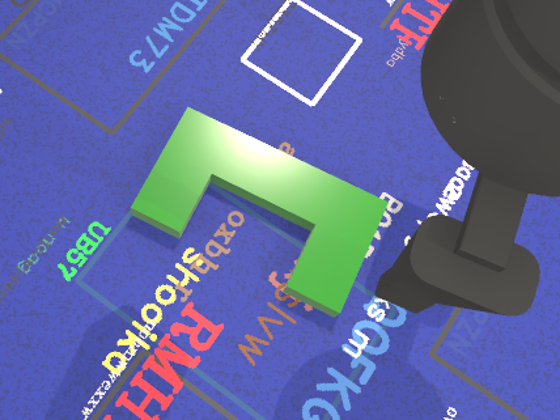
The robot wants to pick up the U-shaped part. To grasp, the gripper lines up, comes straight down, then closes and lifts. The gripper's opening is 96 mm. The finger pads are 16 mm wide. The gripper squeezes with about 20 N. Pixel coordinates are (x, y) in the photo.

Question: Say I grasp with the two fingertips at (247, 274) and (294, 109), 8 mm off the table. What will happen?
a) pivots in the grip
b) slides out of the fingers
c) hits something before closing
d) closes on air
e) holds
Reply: e
